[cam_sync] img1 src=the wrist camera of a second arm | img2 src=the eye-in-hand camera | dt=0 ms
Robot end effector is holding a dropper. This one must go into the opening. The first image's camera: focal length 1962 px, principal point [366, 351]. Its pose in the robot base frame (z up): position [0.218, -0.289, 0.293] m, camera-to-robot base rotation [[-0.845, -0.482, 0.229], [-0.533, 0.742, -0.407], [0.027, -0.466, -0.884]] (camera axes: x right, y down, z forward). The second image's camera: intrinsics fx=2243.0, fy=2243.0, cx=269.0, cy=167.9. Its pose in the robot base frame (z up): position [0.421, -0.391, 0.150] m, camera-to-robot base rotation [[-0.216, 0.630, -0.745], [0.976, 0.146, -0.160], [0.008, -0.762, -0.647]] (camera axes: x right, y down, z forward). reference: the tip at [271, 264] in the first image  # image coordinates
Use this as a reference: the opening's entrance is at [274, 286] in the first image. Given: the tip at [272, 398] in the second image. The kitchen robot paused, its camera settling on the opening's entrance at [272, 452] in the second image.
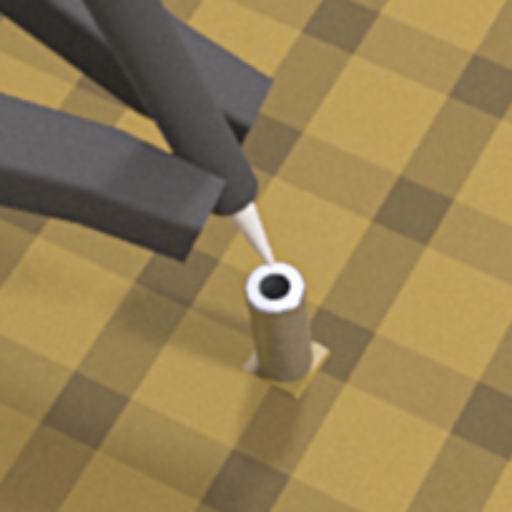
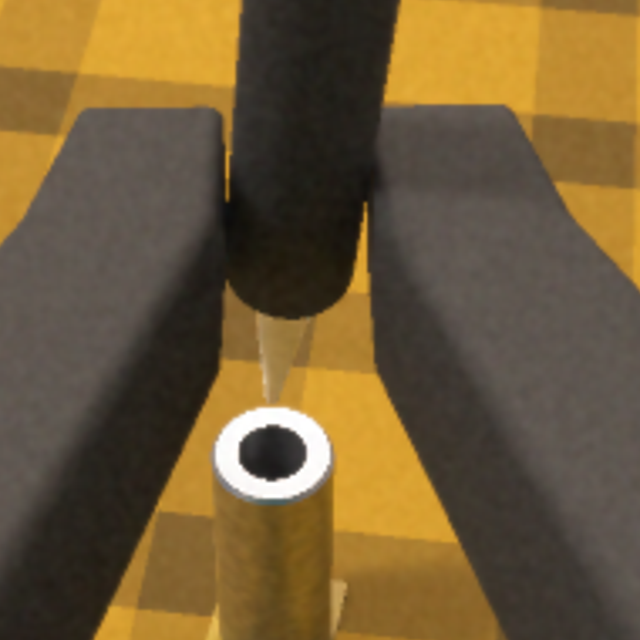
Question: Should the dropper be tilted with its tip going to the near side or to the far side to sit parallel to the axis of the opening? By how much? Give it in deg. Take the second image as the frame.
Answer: Near side, 12 degrees

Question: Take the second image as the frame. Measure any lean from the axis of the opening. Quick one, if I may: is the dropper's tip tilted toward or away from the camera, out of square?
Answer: Away

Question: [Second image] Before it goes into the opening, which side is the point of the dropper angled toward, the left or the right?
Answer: It's angled toward the left.

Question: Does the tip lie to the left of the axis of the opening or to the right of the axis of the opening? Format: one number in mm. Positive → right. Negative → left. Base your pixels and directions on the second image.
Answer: 0
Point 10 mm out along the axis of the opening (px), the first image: [269, 252]
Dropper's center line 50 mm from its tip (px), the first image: [159, 66]
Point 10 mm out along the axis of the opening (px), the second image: [271, 368]
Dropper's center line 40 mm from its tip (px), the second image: [309, 92]
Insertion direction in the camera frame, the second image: [0.01, 0.71, 0.70]
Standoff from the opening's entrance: 7 mm
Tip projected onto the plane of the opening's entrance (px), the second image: [272, 453]
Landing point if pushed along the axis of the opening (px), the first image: [274, 286]
